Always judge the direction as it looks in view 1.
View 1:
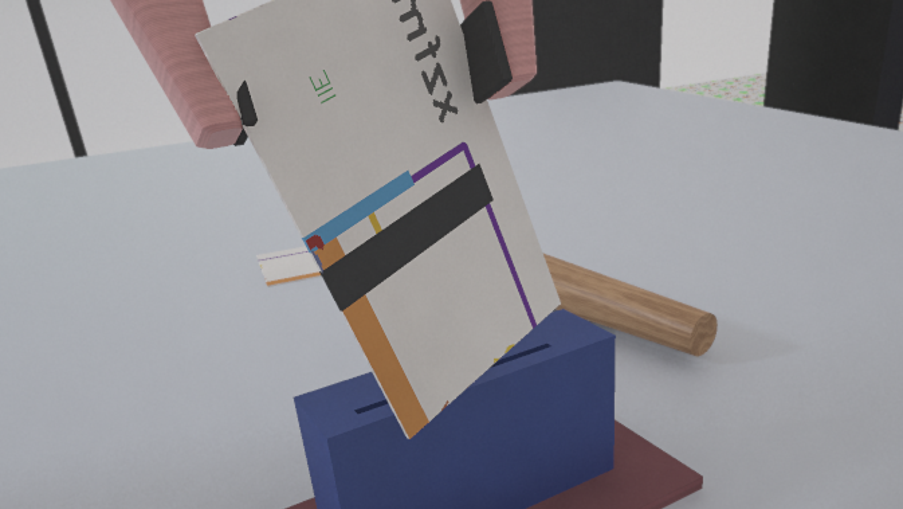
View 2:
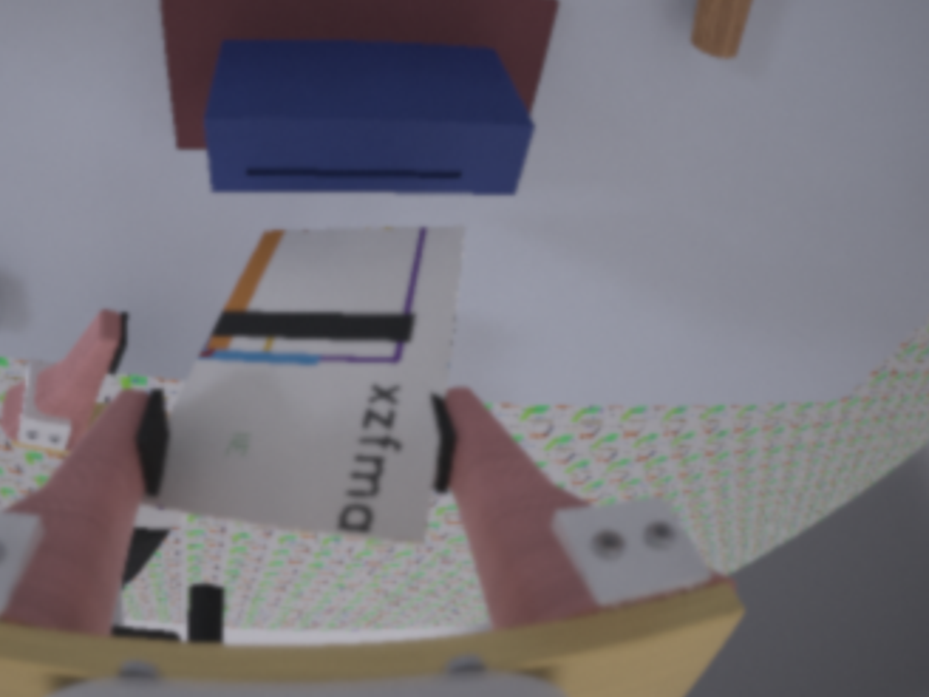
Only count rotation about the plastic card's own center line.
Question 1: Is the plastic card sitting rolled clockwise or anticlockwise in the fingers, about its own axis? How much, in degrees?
Anticlockwise, 13°
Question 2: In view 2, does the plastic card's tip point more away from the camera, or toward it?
Away
